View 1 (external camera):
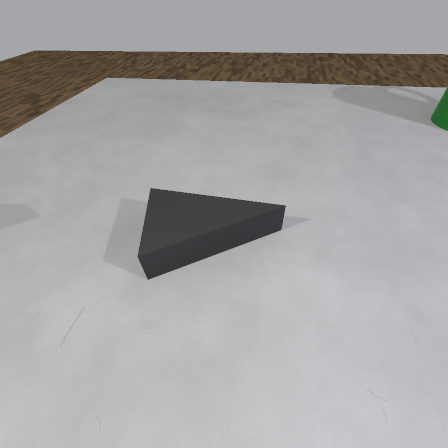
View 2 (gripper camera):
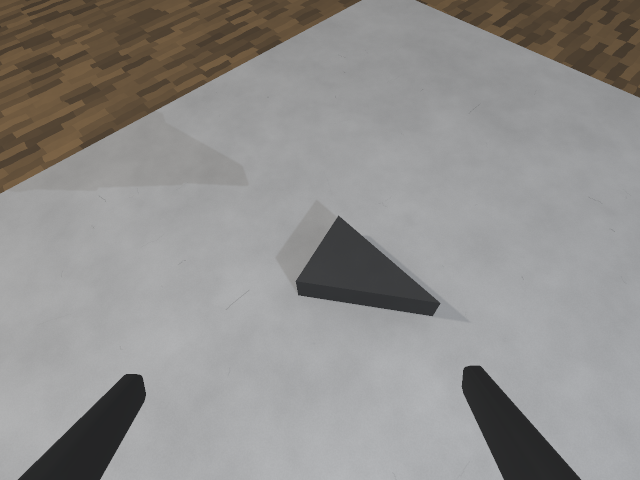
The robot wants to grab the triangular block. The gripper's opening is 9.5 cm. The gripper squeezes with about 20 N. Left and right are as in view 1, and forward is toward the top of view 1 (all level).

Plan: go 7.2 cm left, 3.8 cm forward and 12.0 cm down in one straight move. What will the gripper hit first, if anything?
Nothing
